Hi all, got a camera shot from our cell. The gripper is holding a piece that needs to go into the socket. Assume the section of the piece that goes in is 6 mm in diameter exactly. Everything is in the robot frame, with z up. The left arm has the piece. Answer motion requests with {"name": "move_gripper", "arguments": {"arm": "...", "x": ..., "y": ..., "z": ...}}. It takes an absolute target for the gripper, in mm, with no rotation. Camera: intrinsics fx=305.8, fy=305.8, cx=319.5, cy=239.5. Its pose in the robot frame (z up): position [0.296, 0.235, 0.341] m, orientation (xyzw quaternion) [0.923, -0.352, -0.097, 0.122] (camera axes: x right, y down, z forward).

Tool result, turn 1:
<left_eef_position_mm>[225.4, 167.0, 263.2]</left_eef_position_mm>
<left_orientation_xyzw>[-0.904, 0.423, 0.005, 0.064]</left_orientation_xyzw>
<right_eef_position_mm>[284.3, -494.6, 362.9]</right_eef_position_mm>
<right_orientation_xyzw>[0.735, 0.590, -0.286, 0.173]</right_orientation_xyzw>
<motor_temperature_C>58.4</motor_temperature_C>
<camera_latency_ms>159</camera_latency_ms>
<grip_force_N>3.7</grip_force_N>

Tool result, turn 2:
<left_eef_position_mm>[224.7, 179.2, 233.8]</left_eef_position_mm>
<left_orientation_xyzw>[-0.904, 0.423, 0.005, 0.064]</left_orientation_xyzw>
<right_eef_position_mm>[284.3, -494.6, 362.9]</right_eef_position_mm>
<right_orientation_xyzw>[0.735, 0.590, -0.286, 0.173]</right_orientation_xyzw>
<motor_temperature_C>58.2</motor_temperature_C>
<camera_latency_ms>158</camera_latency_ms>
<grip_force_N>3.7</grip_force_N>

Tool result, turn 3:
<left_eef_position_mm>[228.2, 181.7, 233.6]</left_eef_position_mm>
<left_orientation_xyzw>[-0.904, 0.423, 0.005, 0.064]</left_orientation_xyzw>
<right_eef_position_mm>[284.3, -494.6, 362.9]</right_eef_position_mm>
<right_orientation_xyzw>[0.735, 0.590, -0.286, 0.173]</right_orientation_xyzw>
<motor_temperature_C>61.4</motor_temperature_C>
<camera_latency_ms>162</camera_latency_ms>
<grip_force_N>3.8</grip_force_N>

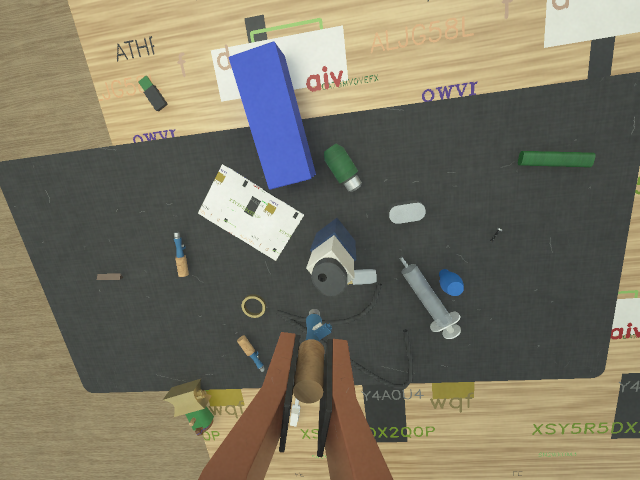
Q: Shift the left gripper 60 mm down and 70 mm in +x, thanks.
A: {"name": "move_gripper", "arguments": {"arm": "left", "x": 298.2, "y": 181.7, "z": 173.6}}
